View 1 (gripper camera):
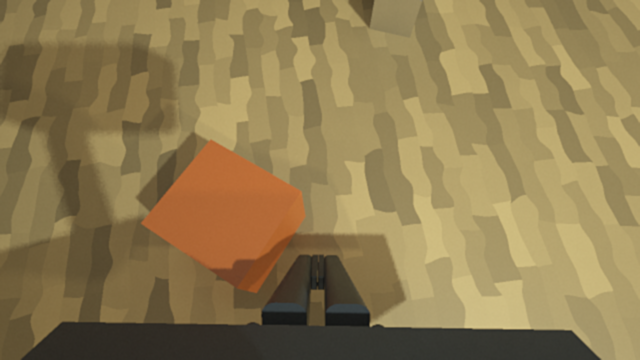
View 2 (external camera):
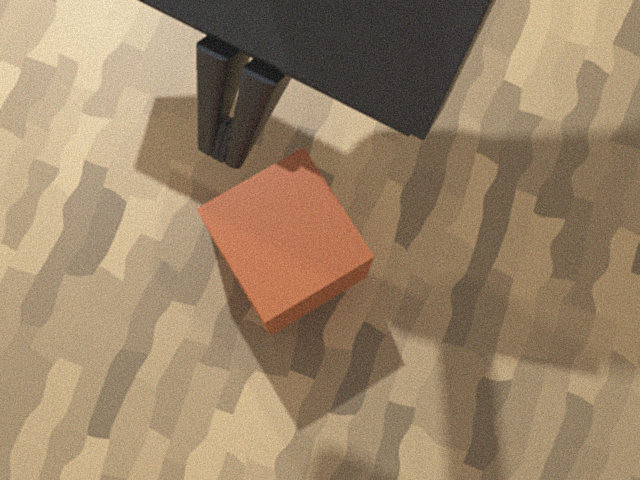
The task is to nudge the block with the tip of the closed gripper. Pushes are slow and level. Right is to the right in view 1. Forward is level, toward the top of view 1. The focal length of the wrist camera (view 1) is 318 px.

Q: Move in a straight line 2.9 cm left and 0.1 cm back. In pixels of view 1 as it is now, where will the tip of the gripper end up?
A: (251, 261)

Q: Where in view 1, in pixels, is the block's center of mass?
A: (234, 219)

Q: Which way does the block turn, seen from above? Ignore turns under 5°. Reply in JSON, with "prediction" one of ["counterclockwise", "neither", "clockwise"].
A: {"prediction": "clockwise"}

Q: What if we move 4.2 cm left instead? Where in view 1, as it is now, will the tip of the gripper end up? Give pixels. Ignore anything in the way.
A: (223, 260)
